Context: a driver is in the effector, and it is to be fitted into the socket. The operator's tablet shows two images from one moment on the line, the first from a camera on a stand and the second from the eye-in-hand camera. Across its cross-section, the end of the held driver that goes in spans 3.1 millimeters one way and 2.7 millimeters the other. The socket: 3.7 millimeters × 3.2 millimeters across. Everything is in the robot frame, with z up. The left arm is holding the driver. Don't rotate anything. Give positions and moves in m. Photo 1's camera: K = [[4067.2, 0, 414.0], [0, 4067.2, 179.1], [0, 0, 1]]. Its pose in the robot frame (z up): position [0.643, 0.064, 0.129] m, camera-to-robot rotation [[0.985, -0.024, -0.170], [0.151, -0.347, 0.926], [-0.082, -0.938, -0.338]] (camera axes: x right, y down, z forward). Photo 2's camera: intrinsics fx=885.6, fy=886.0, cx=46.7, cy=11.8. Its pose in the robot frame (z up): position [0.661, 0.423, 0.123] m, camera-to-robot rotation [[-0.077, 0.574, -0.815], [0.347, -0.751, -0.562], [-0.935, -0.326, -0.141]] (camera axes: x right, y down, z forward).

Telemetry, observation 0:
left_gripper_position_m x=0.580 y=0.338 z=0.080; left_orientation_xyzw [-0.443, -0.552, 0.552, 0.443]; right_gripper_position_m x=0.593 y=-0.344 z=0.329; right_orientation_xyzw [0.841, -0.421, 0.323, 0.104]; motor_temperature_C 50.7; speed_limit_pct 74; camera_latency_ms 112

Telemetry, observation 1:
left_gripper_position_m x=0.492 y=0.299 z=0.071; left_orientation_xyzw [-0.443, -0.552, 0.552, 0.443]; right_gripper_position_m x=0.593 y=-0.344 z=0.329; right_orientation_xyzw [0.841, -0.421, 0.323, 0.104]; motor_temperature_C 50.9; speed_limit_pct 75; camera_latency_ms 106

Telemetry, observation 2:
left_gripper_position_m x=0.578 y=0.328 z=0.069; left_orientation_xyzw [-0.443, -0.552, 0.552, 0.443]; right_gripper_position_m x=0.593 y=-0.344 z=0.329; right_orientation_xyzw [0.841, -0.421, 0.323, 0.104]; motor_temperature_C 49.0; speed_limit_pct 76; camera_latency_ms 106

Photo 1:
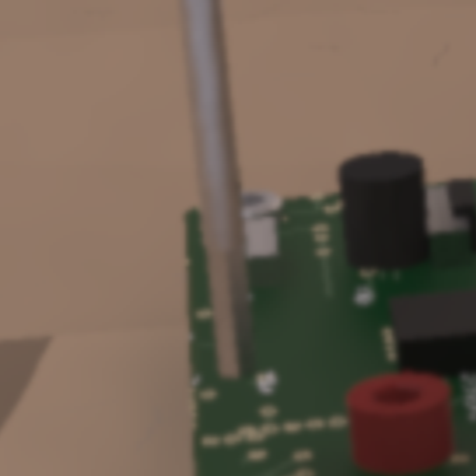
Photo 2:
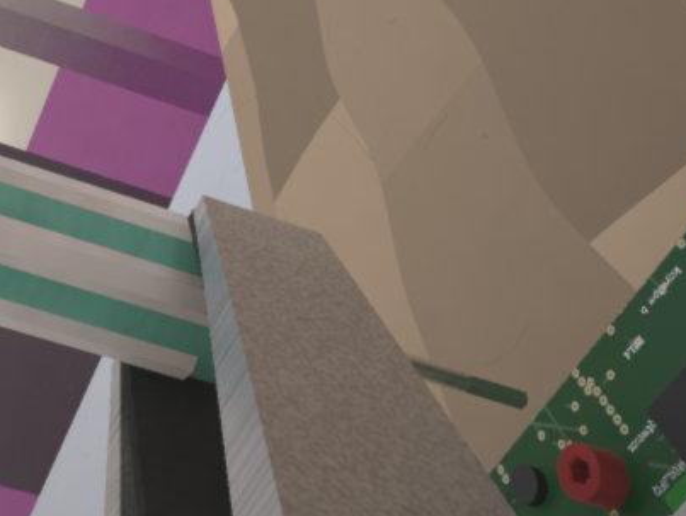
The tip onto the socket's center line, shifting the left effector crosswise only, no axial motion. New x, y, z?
x=0.589 y=0.330 z=0.069
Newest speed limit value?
76%
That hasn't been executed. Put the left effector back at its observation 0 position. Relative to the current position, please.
x=0.002 y=0.010 z=0.011
